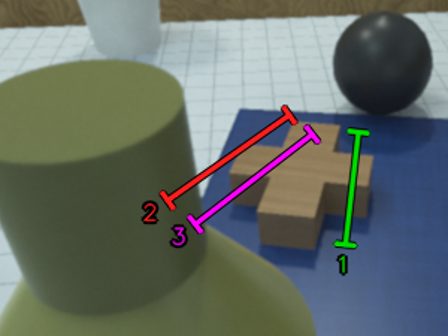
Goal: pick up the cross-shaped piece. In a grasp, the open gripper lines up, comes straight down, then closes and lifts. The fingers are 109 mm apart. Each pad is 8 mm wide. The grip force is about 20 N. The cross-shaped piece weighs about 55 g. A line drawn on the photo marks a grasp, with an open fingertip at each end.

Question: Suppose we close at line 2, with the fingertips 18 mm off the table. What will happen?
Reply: A finger catches its edge, and pushes it aside.
